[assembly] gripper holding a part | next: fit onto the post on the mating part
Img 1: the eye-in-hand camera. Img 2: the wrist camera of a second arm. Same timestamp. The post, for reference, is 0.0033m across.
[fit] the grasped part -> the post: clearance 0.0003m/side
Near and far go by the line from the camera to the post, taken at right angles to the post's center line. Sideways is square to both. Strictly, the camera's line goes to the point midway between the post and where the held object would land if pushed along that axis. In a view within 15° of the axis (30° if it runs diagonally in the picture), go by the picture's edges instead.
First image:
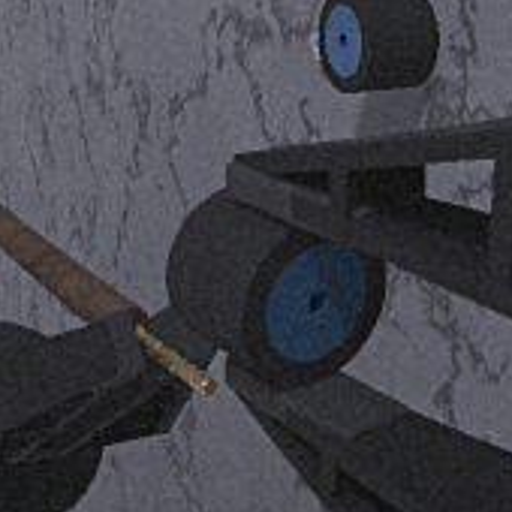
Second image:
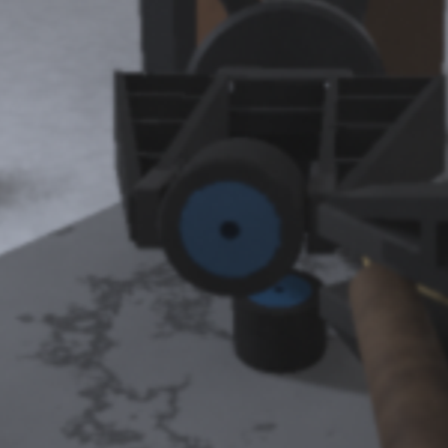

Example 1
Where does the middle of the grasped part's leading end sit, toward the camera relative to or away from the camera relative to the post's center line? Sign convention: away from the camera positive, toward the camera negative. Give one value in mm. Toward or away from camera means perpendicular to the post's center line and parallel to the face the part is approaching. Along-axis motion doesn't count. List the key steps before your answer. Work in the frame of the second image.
The second image: leading end at (229, 230), post at (361, 215)
The first image: leading end at (235, 260), post at (209, 388)
Let g be the gap along the axis, d the offset away from the second image's camera, and s the offset to the right in the second image
s ≈ -24.2 mm
In the second image it looks 3.5 mm out along the axis: 0.34 g - 0.92 d - 0.19 s = 3.5
In the first image it looks -9.4 mm out along the axis: 0.59 g + 0.6 d + 0.54 s = -9.4
Solving: g = 3.6 mm, d = 2.5 mm
So: 2.5
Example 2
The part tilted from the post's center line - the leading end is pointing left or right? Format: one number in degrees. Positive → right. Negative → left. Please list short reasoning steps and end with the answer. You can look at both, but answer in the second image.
Leading end at (229, 230)
20 mm back along its center line: (241, 204)
If it were straight, that would be at (233, 197)
The difference has a component of 7.3 px right
At about 4.86 px/mm, that's 7.3 / 4.86 = 1.5 mm
Its rear end leans asin(1.5 / 20) = 4° that way, so its leading end points left
So: -4
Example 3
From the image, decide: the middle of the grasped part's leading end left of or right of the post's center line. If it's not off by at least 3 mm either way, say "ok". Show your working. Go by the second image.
Leading end at (229, 230), post at (361, 215)
Gap along the axis ≈ 3.5 mm
Pushed straight on, it lands at (229, 236)
Its miss has a component of 133.9 px left
Scale that way ≈ 5.53 px/mm
Offset = 133.9 / 5.53 = 24.2 mm
So: Left
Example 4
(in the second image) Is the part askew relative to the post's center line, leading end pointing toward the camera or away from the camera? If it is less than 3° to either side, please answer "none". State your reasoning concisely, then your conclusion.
Leading end at (229, 230)
20 mm back along its center line: (241, 204)
If it were straight, that would be at (233, 197)
The difference has a component of 7.4 px away from the camera
At about 4.56 px/mm, that's 7.4 / 4.56 = 1.6 mm
Its rear end leans asin(1.6 / 20) = 5° that way, so its leading end points toward the camera
So: Toward
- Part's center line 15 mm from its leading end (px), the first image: (291, 289)
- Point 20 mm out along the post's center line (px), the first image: (271, 431)
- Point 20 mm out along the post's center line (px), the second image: (352, 182)
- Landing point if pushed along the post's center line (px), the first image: (225, 255)
